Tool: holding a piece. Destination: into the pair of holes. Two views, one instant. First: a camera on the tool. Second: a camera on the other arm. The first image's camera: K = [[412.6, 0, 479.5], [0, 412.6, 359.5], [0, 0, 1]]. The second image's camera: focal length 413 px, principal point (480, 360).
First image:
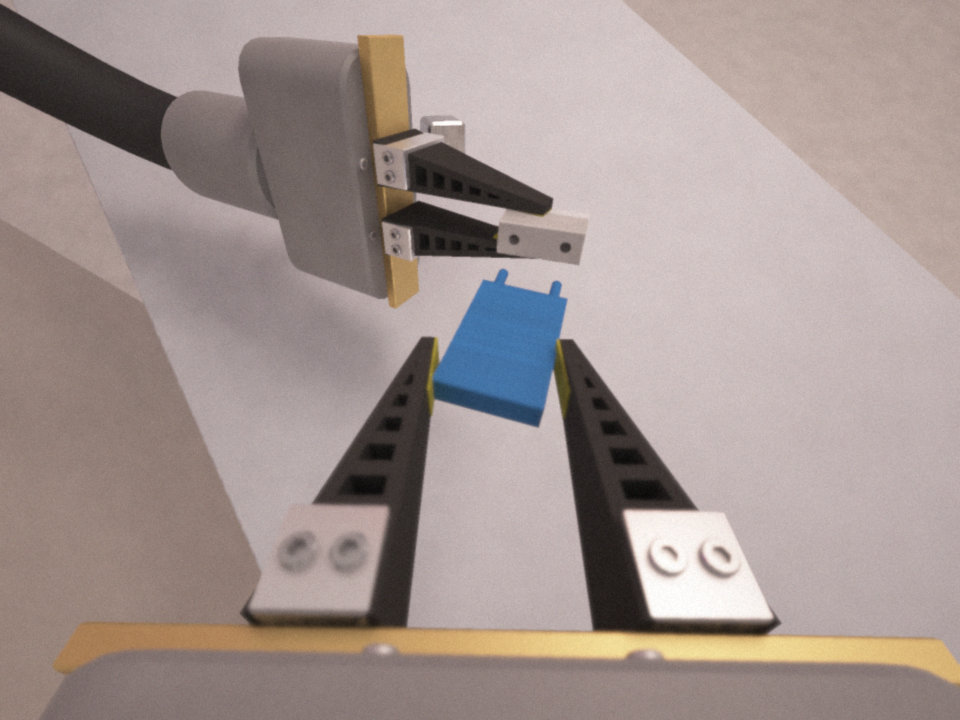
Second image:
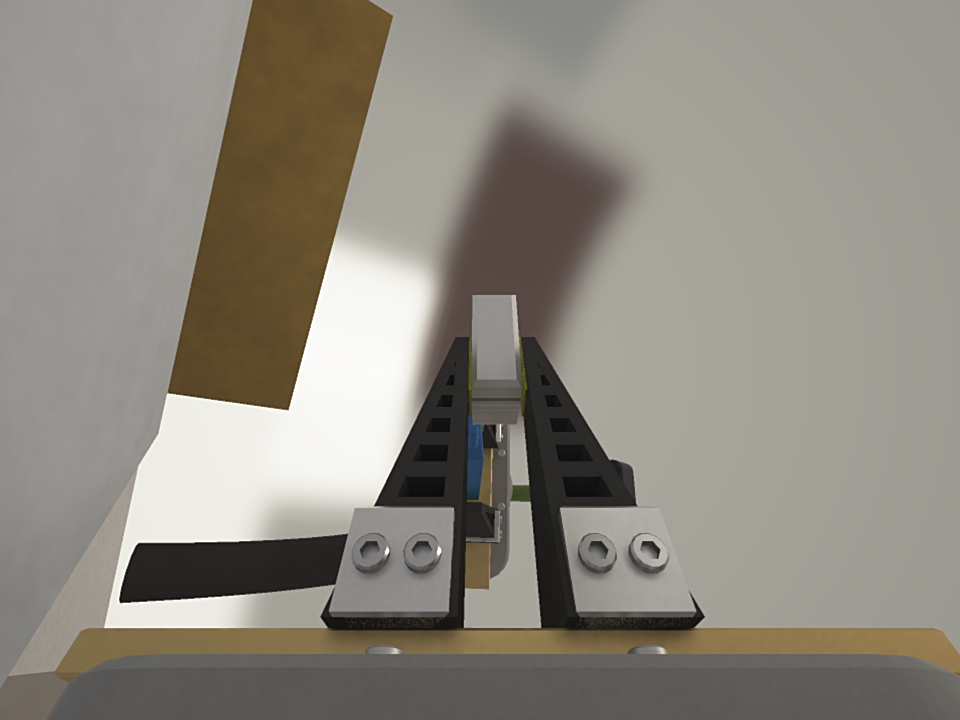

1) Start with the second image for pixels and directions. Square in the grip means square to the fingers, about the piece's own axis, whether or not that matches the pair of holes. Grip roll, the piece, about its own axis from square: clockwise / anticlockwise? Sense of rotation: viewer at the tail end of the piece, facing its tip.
clockwise

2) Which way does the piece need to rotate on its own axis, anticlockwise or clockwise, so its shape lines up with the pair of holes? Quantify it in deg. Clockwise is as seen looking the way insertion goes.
3° anticlockwise
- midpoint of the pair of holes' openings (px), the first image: (539, 243)
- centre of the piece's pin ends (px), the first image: (530, 278)
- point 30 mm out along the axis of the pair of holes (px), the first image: (526, 277)
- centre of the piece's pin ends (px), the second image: (472, 402)
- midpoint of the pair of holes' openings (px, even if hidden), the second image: (493, 378)
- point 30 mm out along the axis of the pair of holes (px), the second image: (491, 419)
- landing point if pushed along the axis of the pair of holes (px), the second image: (471, 378)
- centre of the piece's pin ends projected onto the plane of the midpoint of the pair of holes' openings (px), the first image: (536, 260)

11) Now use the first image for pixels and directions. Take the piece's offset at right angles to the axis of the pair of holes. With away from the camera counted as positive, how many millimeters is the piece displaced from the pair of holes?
7.5 mm

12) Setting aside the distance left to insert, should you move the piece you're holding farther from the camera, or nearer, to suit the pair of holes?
Nearer
